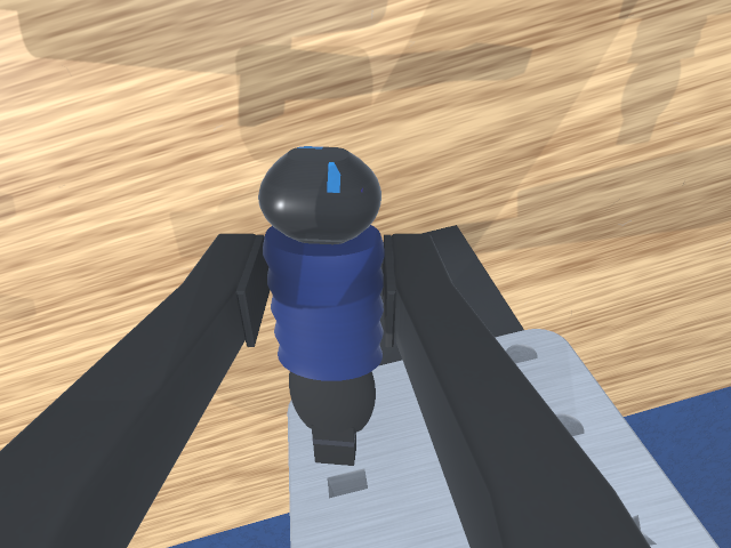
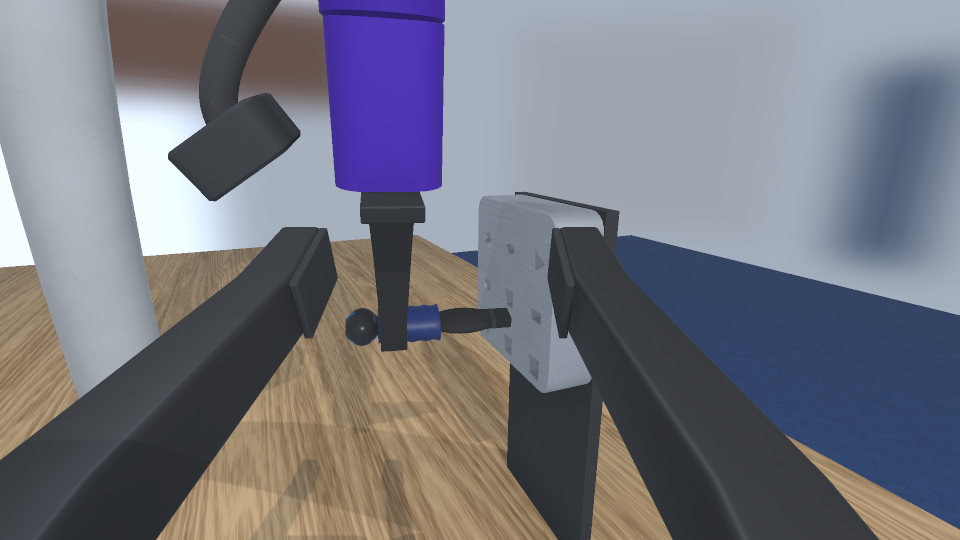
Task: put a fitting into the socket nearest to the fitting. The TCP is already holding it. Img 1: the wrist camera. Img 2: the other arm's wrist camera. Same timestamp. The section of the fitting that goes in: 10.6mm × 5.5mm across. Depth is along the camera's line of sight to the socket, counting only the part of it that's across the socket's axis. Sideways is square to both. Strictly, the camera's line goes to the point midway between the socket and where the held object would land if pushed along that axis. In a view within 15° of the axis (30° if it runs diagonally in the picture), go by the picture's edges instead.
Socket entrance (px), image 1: (347, 483)
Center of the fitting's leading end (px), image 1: (336, 455)
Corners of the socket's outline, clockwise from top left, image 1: (327, 477), (364, 468), (368, 488), (329, 498)
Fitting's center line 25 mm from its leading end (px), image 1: (332, 393)
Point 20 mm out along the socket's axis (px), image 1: (332, 443)
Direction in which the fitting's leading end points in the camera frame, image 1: [0.00, 0.82, 0.57]
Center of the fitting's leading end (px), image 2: (508, 317)
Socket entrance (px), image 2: (535, 315)
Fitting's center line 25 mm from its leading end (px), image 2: (463, 320)
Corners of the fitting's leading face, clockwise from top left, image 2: (507, 308), (511, 318), (510, 326), (506, 315)
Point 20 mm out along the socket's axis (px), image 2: (502, 320)
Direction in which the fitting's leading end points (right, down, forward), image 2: [0.98, -0.04, 0.21]
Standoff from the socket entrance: 16.4 mm
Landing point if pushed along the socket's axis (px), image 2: (535, 313)
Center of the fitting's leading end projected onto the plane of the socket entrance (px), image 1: (348, 487)
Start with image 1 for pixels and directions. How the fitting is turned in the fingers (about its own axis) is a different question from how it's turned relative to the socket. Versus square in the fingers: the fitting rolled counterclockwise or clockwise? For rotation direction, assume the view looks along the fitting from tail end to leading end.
Clockwise
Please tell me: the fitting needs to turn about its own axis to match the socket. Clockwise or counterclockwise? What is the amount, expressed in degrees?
14.2° counterclockwise
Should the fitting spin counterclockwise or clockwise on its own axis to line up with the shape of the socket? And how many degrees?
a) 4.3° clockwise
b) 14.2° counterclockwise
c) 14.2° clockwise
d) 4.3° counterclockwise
b
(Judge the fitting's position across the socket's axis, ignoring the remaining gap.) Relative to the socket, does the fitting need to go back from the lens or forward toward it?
Back from the lens, 1.5 mm.
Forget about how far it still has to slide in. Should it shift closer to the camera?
No
